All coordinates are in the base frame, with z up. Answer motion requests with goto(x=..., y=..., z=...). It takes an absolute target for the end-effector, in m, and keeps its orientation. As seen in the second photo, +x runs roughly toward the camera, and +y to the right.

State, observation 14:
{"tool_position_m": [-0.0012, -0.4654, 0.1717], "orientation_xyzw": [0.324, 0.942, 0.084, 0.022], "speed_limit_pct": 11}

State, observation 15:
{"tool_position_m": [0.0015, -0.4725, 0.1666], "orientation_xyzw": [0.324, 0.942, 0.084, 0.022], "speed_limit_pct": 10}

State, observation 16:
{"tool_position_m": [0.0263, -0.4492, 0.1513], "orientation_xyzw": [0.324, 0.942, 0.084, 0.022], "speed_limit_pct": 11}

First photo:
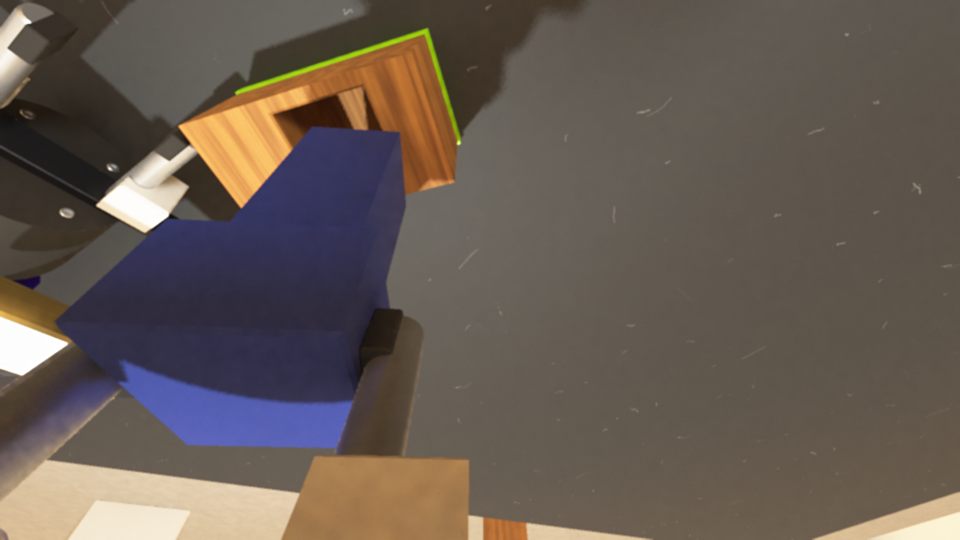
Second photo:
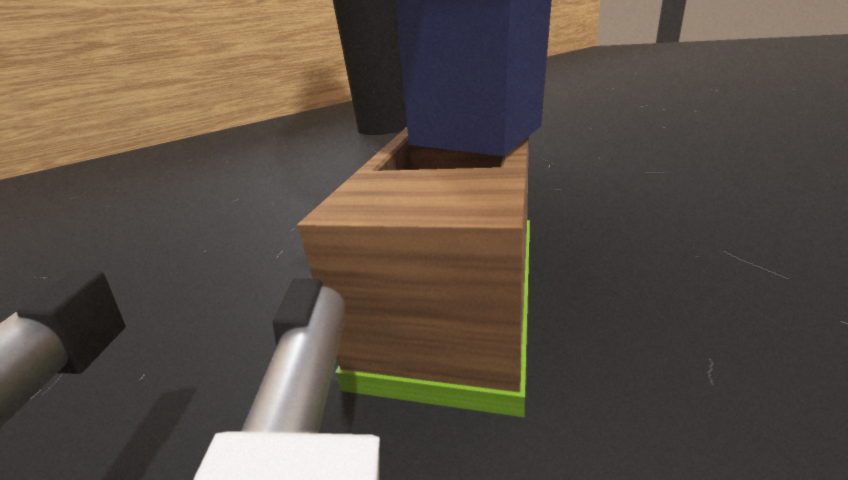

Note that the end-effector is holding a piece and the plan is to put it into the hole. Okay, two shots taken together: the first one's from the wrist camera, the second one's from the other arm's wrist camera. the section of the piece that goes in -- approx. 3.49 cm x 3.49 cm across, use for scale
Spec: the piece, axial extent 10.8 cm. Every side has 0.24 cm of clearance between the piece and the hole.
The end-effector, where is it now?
[0.0263, -0.4492, 0.1513]
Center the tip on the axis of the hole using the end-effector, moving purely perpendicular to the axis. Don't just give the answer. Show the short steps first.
Now at [0.0263, -0.4492, 0.1513]
Move by [0.0026, -0.0113, 0.0000]
x: 0.0263 + 0.0026 = 0.0289
y: -0.4492 - 0.0113 = -0.4605
z: 0.1513 + 0.0000 = 0.1513
=> goto(x=0.0289, y=-0.4605, z=0.1513)
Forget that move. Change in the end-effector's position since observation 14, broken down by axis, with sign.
[0.0275, 0.0162, -0.0204]
